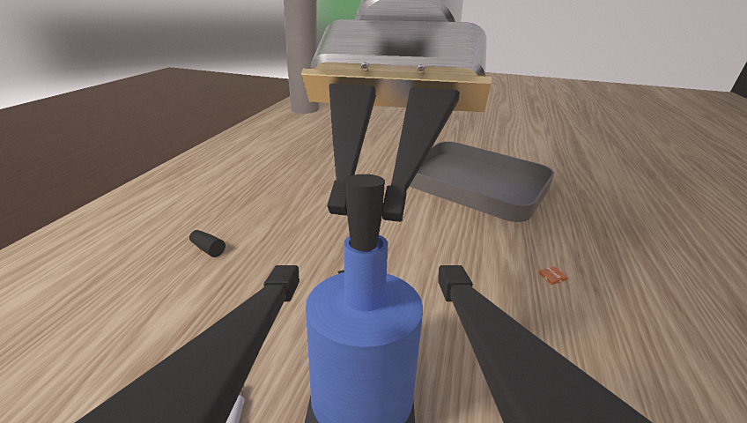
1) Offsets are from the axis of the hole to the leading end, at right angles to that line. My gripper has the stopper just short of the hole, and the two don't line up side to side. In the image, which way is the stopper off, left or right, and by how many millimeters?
Left, 1 mm

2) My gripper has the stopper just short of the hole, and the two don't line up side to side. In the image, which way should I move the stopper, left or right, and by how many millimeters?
Right, 1 mm

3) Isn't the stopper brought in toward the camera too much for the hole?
Yes
